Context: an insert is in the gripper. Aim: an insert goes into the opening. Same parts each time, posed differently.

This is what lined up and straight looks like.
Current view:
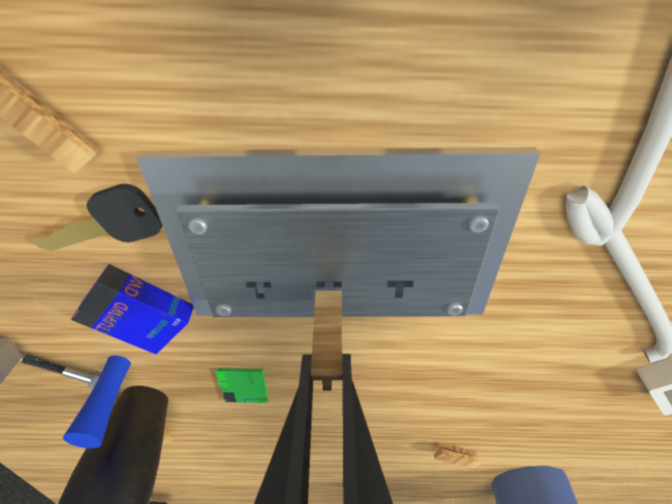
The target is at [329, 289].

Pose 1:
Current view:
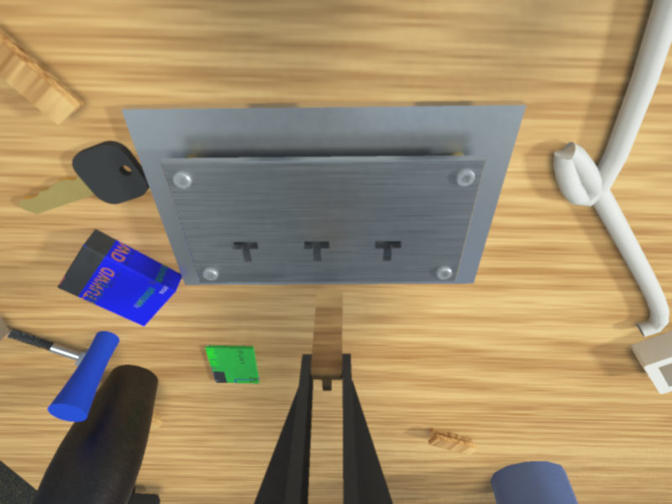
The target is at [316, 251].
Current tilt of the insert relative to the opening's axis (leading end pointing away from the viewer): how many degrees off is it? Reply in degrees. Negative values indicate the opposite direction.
0
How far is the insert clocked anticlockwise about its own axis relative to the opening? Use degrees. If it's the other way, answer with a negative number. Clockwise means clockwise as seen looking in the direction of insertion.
0
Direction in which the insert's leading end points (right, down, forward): [0.02, -0.65, 0.76]

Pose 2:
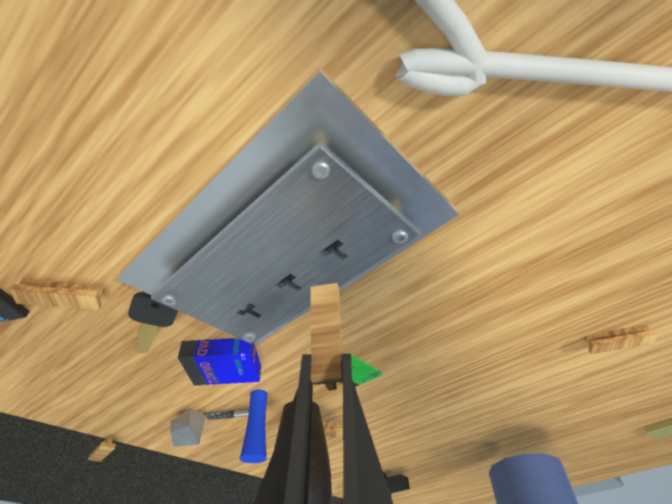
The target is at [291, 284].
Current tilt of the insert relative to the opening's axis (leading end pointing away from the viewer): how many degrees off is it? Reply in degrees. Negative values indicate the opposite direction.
-7
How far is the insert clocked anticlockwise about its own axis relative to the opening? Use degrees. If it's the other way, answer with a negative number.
-33
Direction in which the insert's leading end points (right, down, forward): [-0.04, -0.79, 0.62]

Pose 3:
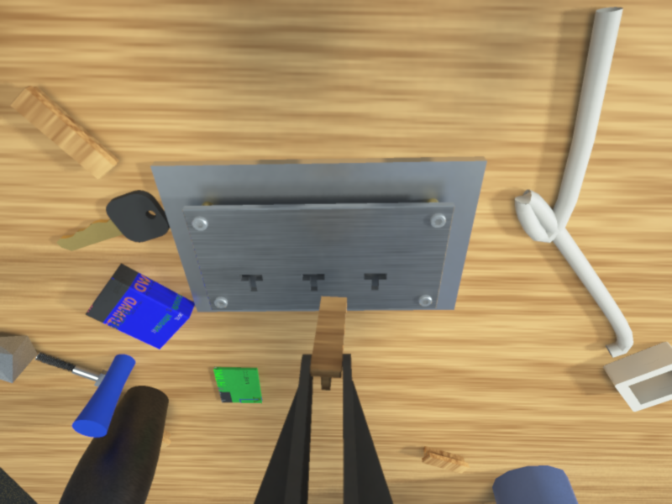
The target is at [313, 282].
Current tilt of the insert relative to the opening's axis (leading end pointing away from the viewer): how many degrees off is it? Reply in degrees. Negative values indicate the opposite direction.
3
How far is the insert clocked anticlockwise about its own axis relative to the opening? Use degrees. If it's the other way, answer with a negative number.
-1
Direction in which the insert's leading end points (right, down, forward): [0.07, -0.55, 0.83]

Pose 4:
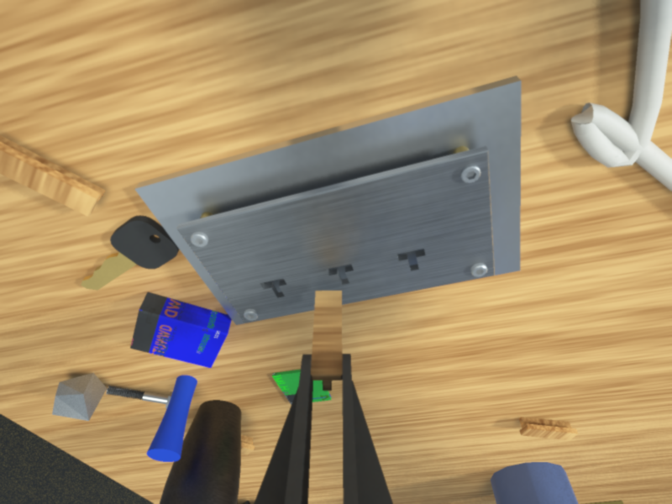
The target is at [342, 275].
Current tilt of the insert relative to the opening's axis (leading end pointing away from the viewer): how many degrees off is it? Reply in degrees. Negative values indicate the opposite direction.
0
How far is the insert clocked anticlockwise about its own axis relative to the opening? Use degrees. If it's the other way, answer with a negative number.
-16
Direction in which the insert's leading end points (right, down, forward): [0.01, -0.67, 0.74]

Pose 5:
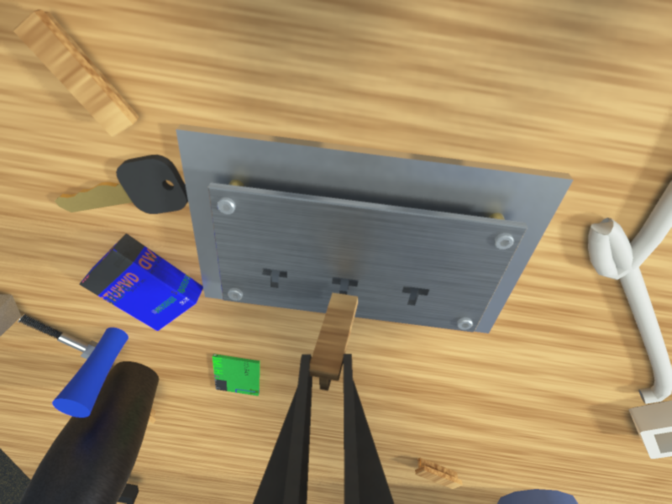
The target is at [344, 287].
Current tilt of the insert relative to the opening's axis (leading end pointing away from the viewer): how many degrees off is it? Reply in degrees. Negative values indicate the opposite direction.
2
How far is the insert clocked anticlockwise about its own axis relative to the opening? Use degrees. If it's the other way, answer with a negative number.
6
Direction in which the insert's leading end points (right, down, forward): [0.21, -0.60, 0.77]

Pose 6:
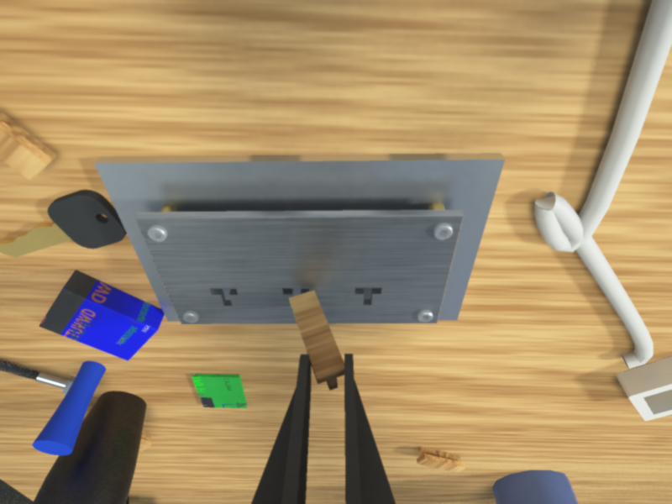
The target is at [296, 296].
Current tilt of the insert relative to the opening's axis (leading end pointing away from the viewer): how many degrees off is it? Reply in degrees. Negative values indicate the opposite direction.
3
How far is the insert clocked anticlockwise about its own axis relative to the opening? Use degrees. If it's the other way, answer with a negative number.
3
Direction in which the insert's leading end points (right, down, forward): [-0.33, -0.63, 0.71]

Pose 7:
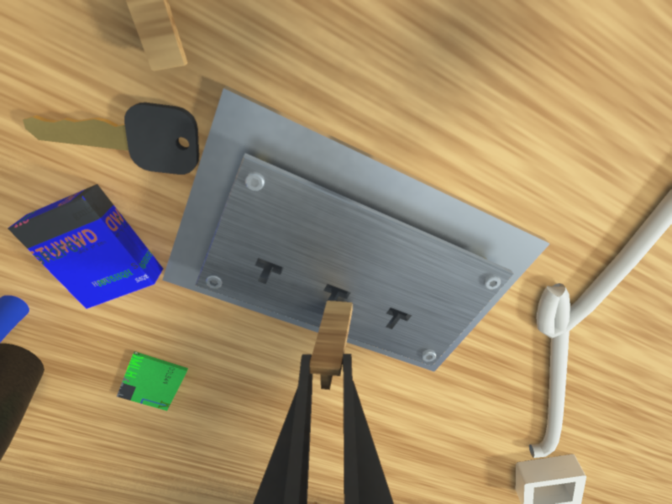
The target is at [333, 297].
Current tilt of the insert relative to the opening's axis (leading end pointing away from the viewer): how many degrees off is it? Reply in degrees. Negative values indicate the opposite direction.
5
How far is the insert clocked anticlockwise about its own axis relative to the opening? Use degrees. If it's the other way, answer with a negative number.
27
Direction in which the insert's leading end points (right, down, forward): [0.14, -0.47, 0.87]
